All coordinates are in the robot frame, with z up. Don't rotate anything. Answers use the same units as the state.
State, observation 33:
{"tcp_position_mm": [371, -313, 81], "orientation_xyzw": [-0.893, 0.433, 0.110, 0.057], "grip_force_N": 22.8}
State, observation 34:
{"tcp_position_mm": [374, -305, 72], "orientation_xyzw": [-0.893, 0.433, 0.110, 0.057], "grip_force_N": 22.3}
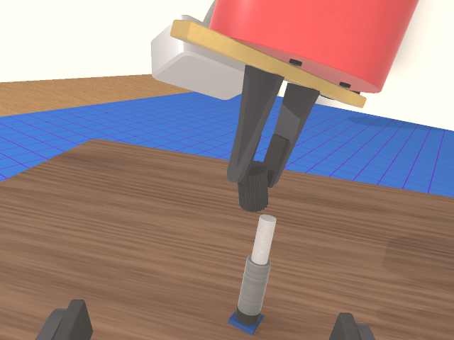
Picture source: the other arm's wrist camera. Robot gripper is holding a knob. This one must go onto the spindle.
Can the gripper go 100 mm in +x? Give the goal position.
[474, -305, 72]
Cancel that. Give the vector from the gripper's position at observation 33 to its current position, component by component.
[3, 8, -9]
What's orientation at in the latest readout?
[-0.893, 0.433, 0.110, 0.057]
